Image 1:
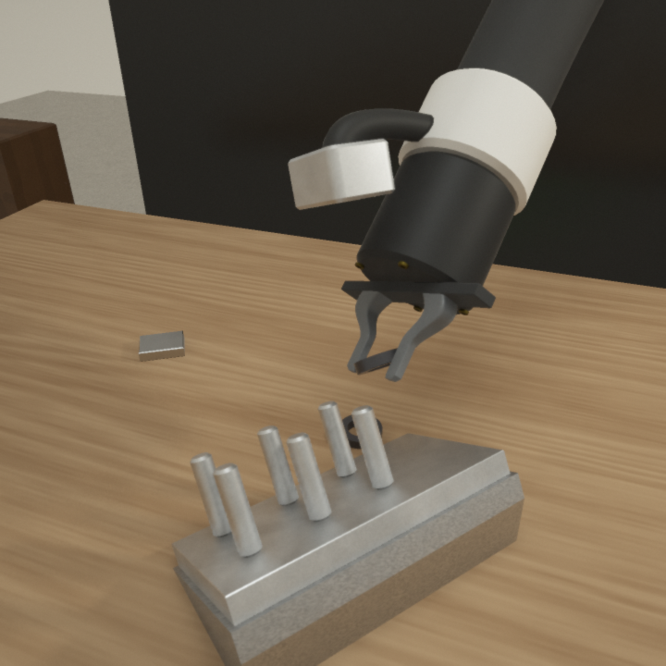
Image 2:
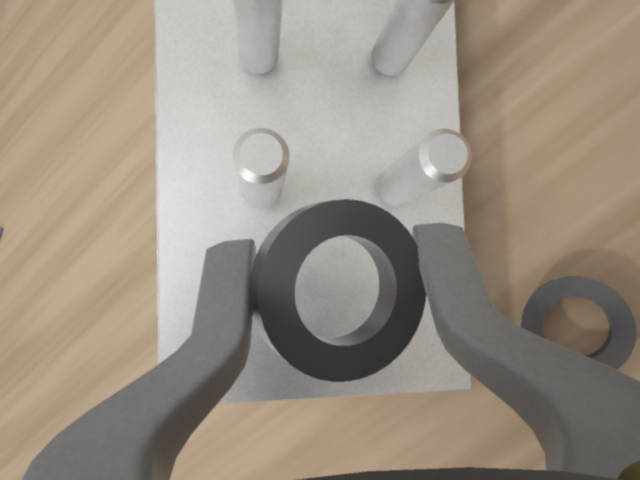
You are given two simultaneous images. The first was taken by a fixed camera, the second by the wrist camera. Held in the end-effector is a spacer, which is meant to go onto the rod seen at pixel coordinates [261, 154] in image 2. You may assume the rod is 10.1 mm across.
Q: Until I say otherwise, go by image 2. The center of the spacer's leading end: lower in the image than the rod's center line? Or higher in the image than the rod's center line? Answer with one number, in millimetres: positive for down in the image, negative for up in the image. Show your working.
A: Leading end at (332,286), rod at (261,154)
Gap along the axis ≈ 11.8 mm
Pushed straight on, it lands at (323,284)
Its miss has a component of 129.5 px down in the image
Scale that way ≈ 5.7 px/mm
Offset = 129.5 / 5.7 = 22.7 mm
=> 22.7

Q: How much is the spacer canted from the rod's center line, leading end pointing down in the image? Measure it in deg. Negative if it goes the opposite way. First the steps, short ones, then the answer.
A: Leading end at (332,286)
10 mm back along its center line: (360,294)
If it were straight, that would be at (343,288)
The difference has a component of 5.6 px down in the image
At about 7.59 px/mm, that's 5.6 / 7.59 = 0.7 mm
Its tail end leans asin(0.7 / 10) = 4° that way, so its leading end points up in the image
=> -4

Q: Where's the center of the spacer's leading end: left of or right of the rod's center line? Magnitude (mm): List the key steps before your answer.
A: Leading end at (332,286), rod at (261,154)
Gap along the axis ≈ 11.8 mm
Pushed straight on, it lands at (323,284)
Its miss has a component of 62.5 px right
Scale that way ≈ 5.72 px/mm
Offset = 62.5 / 5.72 = 10.9 mm
=> 10.9 mm right

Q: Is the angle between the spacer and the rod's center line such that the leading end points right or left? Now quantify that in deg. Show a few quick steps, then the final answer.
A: Leading end at (332,286)
10 mm back along its center line: (360,294)
If it were straight, that would be at (343,288)
The difference has a component of 17.4 px right
At about 7.45 px/mm, that's 17.4 / 7.45 = 2.3 mm
Its tail end leans asin(2.3 / 10) = 13° that way, so its leading end points left
=> 13° left

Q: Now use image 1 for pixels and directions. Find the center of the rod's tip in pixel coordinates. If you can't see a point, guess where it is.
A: (361,408)

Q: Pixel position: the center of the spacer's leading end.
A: (382,366)

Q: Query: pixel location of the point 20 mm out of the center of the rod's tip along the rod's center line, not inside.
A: (349,366)

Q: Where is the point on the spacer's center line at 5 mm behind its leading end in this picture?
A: (379,356)

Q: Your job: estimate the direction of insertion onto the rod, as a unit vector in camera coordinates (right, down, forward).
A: [0.28, 0.95, 0.11]

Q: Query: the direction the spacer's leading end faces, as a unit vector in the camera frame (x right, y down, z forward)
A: [0.31, 0.94, -0.13]

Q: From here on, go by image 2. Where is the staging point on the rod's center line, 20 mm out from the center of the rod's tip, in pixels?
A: (261,120)

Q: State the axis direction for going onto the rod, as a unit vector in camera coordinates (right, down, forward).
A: [-0.11, 0.06, 0.99]

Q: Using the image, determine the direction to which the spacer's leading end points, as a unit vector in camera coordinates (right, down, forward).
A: [-0.34, -0.02, 0.94]

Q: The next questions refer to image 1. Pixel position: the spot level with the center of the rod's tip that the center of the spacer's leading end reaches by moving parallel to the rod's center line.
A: (389,390)

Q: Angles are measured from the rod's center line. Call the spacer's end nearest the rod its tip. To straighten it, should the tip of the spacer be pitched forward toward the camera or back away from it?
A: The tip should be pitched back away from the camera.

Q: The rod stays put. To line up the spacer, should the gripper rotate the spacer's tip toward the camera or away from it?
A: Rotate the tip 14° away from the camera.
